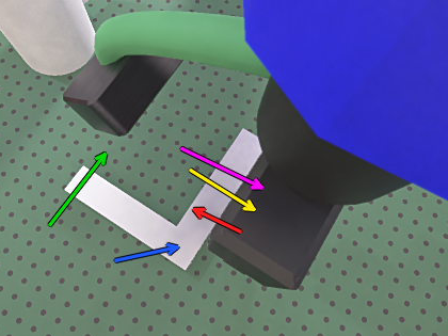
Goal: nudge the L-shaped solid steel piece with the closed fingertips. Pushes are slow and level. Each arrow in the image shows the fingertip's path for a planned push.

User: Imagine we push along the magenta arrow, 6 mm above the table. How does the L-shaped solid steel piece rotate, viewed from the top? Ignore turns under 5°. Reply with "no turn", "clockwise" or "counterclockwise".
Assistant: clockwise
